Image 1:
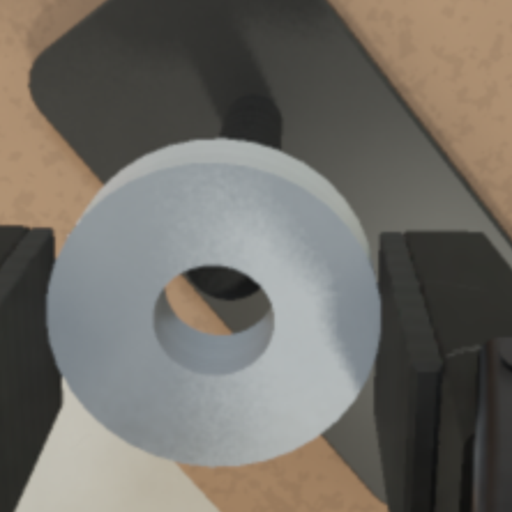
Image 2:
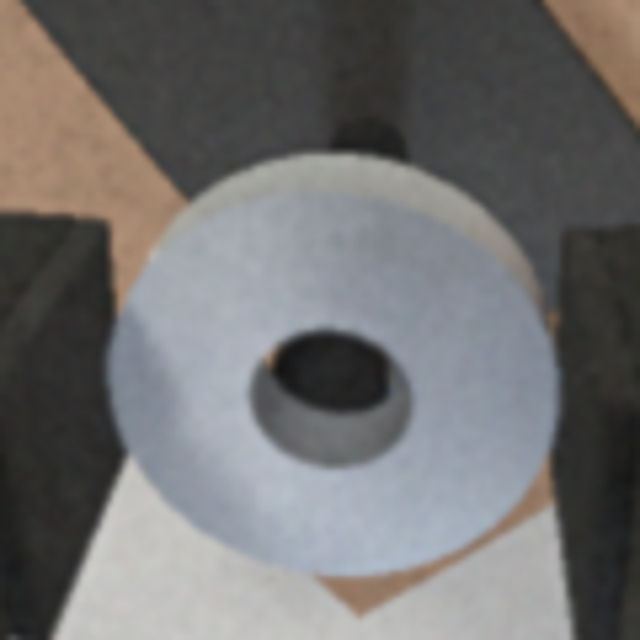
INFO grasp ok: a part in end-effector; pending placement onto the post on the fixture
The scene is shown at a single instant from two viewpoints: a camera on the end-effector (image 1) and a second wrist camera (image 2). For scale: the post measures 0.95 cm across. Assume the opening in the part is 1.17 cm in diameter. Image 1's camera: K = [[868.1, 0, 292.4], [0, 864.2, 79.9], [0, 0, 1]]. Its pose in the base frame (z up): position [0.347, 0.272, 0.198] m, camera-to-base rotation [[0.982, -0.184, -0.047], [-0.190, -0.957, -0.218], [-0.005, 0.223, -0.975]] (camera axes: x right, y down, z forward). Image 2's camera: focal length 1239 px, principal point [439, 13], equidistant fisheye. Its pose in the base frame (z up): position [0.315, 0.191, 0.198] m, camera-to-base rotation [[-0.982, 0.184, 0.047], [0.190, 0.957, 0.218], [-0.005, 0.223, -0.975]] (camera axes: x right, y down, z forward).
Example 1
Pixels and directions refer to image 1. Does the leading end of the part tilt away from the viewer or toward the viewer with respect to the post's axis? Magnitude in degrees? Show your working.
Leading end at [220, 284]
10 mm back along its center line: [211, 333]
If it were straight, that would be at [211, 333]
The difference has a component of 0.0 px away from the viewer
At about 9.73 px/mm, that's 0.0 / 9.73 = 0.0 mm
Its tail end leans asin(0.0 / 10) = 0° that way
Final answer: 0°

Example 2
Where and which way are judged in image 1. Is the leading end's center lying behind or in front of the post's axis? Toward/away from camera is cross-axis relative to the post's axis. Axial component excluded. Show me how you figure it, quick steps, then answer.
Image 1: leading end at [220, 284], post at [228, 258]
Image 2: leading end at [339, 349], post at [329, 381]
Let g be the gap along the axis, d the offset away from image 1's camera, and s the offset to the right in image 1
s ≈ -0.3 mm
In image 1 it looks 2.8 mm out along the axis: 0.42 g + 0.91 d = 2.8
In image 2 it looks -2.5 mm out along the axis: 0.51 g - 0.86 d = -2.5
Solving: g = 0.2 mm, d = 3.0 mm
Final answer: Behind
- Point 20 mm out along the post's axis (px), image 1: [209, 362]
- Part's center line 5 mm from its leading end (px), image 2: [333, 382]
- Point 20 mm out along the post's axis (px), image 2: [302, 535]
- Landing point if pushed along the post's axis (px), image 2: [339, 349]
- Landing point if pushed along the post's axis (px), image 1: [220, 284]
